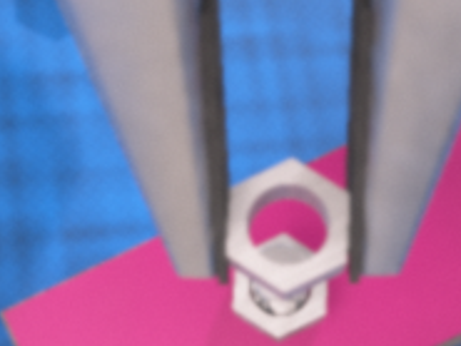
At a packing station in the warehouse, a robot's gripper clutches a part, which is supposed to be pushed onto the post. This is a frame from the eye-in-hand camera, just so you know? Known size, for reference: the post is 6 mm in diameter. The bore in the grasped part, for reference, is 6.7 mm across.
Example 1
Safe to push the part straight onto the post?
No. Move the part 0.9 mm to the left. Then guide it straight on.
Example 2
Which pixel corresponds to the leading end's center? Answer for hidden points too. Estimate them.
[288, 237]
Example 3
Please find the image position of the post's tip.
[279, 272]
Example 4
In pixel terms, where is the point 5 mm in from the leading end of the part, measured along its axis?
[288, 224]
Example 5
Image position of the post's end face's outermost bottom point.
[279, 301]
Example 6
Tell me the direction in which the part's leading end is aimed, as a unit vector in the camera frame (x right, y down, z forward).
[0.01, 0.19, 0.98]
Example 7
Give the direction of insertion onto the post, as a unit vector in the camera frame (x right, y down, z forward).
[0.01, 0.19, 0.98]
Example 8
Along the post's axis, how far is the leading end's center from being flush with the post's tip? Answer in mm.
Can't tell exactly from nearly end-on: probably 11 to 23 mm. A look from the side would settle it.
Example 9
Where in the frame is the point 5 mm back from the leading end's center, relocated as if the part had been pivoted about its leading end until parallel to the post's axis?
[288, 224]
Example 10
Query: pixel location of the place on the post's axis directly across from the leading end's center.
[278, 238]
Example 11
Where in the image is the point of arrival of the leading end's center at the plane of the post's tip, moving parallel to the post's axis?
[288, 271]
